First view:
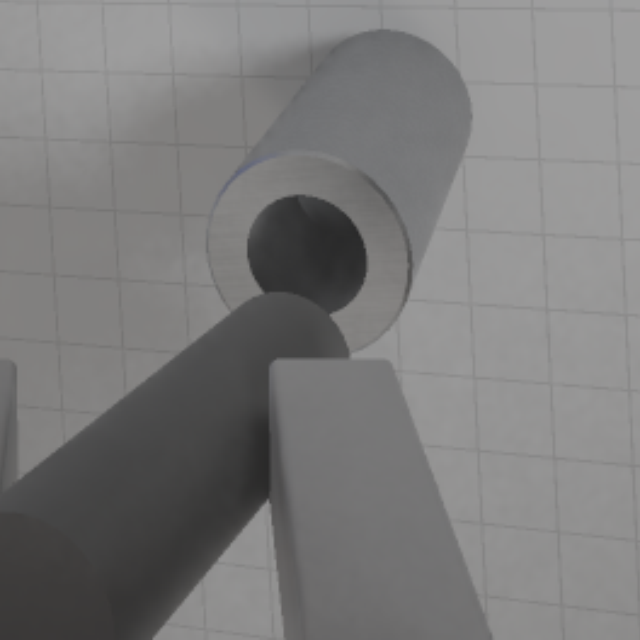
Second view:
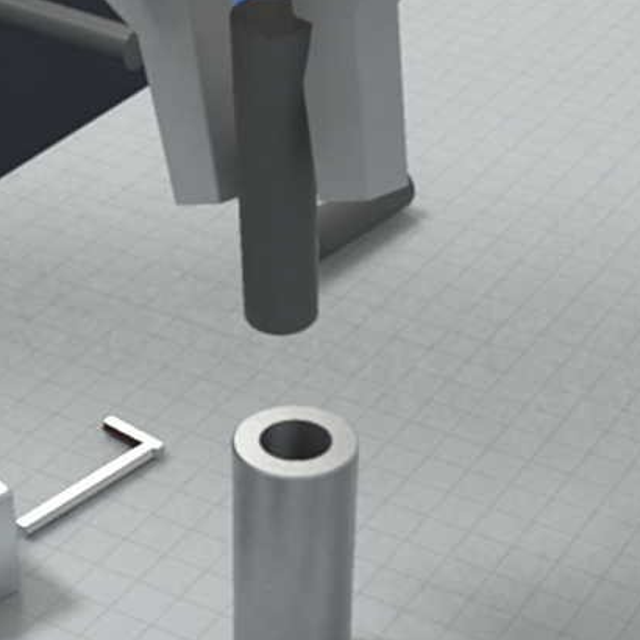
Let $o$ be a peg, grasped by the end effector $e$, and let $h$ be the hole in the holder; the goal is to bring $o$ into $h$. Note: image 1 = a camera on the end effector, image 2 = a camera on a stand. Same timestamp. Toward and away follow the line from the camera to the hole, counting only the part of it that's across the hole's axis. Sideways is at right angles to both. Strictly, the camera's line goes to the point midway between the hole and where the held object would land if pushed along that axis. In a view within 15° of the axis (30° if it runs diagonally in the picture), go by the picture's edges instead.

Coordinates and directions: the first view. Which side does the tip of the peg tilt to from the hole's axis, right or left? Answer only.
Right

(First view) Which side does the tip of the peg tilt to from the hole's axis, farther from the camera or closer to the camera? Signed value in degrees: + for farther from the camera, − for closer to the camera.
6

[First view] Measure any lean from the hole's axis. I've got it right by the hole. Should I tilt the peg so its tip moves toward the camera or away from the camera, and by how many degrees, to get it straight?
Tip toward the camera, 6°

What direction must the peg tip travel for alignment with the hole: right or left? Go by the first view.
Left
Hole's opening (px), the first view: (306, 255)
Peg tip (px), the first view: (284, 363)
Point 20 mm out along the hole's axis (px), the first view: (255, 344)
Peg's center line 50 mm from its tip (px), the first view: (22, 618)
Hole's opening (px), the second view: (295, 440)
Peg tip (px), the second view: (281, 311)
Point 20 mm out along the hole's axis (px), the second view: (297, 332)
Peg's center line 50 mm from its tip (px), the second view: (272, 20)
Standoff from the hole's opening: 22.7 mm
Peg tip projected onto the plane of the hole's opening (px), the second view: (279, 433)
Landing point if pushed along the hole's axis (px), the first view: (338, 260)
